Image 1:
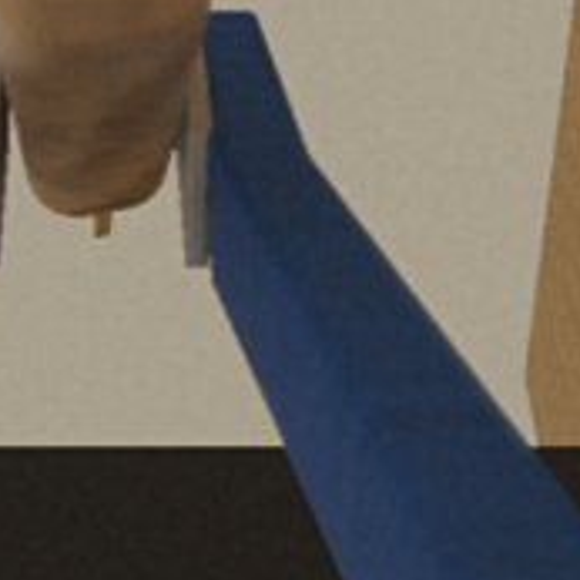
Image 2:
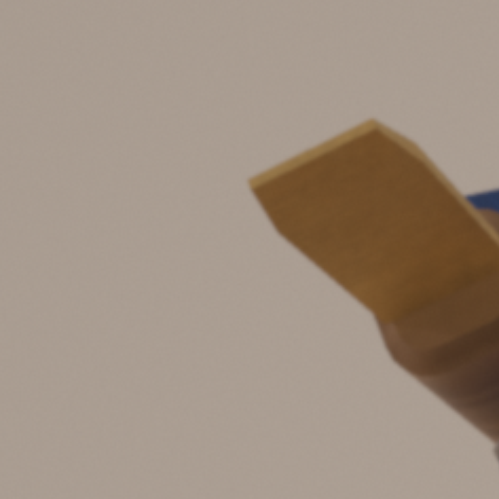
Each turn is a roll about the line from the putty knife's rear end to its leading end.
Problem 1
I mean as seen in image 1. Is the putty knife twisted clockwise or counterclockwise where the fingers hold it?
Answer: counterclockwise

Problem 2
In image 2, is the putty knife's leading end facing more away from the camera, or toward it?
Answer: toward

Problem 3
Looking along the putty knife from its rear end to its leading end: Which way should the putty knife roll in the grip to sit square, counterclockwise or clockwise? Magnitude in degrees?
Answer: clockwise, 10 degrees

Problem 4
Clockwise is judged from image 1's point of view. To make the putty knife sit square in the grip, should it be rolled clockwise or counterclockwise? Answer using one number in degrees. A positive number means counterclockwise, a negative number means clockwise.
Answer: -10
